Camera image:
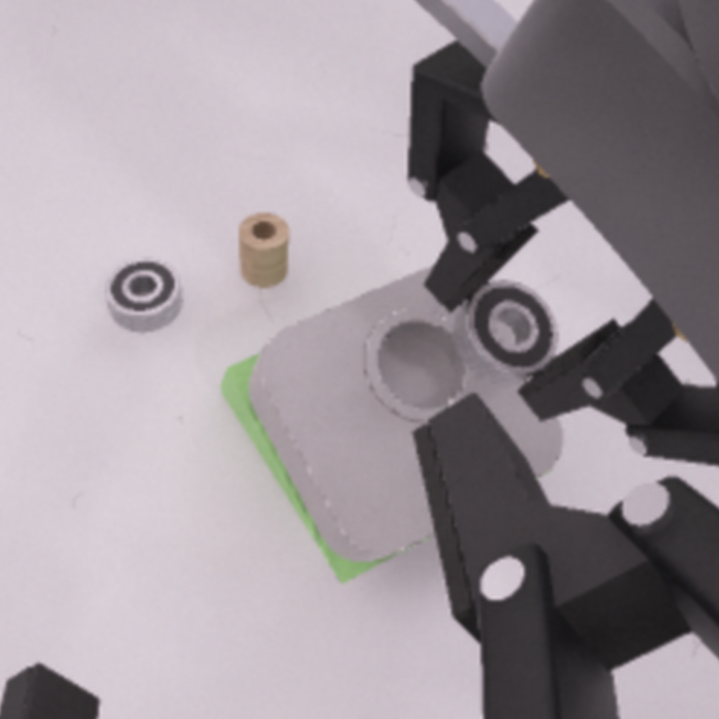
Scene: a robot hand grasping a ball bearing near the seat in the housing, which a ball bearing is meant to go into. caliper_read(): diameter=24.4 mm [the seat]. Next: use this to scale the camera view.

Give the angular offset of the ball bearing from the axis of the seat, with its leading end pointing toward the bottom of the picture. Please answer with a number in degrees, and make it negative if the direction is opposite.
0

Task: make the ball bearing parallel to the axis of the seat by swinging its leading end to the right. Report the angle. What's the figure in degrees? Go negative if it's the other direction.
0
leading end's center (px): (498, 338)
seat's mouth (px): (422, 363)
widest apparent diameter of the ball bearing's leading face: 99 px
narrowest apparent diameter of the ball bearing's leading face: 82 px
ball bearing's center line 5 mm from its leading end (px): (507, 331)
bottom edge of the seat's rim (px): (425, 408)
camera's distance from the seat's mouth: 23.2 cm
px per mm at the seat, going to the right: 3.6
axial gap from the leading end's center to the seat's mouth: 24.1 mm
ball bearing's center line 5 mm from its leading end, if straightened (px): (507, 331)
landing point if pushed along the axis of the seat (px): (462, 367)
